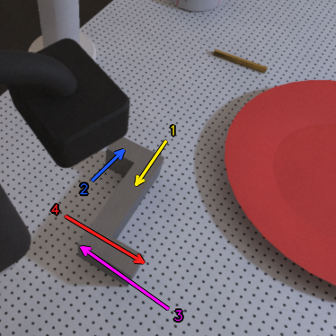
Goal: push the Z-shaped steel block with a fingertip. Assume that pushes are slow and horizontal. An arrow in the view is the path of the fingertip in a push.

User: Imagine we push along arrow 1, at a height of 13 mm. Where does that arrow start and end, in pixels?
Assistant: From [165, 141] to [136, 184]

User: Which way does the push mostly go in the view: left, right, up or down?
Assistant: down

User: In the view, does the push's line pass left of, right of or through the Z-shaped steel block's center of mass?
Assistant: Through it

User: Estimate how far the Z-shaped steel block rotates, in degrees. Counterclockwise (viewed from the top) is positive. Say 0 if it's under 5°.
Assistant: 0
